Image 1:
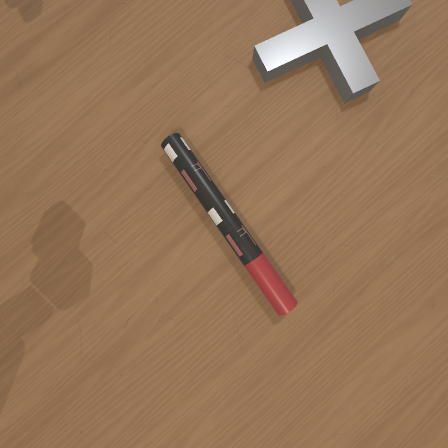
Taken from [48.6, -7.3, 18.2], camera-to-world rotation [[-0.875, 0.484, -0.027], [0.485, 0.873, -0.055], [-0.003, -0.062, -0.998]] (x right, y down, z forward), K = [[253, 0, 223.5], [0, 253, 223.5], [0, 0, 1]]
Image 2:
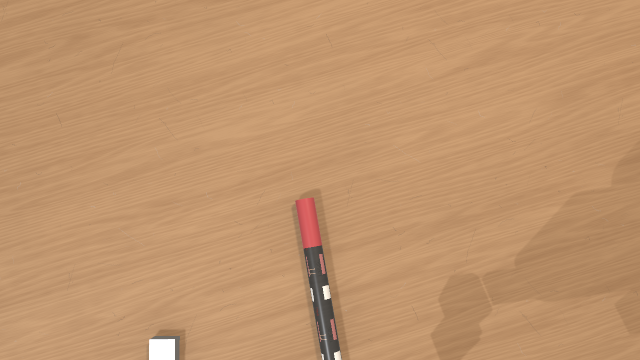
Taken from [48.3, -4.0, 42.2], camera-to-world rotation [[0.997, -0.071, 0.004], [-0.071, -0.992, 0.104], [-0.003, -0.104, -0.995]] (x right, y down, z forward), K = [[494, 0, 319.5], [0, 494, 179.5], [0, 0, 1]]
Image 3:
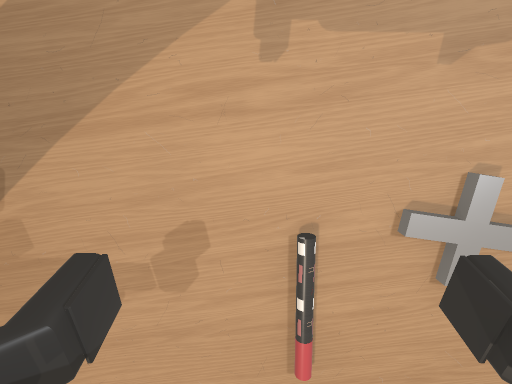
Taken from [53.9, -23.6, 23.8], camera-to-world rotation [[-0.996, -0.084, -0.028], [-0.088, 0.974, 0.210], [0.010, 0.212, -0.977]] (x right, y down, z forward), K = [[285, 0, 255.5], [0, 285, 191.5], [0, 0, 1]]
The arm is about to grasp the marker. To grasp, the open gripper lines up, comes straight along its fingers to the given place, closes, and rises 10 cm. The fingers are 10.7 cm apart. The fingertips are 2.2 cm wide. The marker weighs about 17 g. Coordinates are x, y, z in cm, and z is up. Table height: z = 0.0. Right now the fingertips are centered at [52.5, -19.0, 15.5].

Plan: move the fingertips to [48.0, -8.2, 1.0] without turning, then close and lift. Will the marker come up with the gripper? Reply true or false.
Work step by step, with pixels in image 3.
Open fingertips: [243, 309] and [362, 310]
Their height above the table: 1.0 cm
Way in: clear.
The fingers overlap it by 0.9 cm from their tips.
Width at the pads: 1.5 cm
Once gripped, the pads press on it head-on.
Weight: about 17 g
Center of mass: [304, 309]
The pads can hold that.
Answer: true

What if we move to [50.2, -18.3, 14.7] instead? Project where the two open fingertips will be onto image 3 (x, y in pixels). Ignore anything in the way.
[192, 290] and [491, 291]

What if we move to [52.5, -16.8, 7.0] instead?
[180, 242] and [350, 242]
